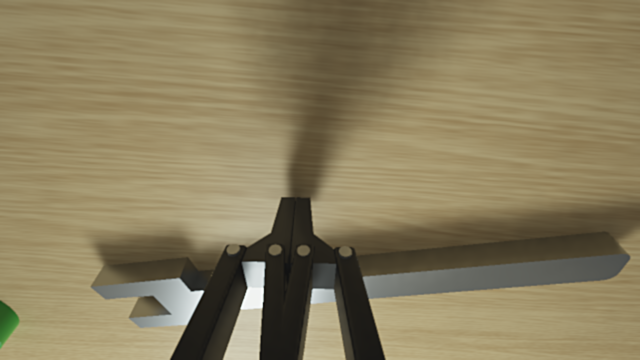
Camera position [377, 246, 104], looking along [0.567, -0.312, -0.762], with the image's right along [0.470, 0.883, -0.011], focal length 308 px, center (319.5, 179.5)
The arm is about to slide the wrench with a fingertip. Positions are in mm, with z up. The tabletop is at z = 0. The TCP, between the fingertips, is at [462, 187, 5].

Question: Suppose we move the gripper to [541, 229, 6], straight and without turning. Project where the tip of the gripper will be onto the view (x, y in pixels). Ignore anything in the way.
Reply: [432, 275]

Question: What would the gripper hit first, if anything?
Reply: The wrench

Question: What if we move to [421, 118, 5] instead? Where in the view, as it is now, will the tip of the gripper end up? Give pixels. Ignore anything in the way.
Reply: [120, 203]
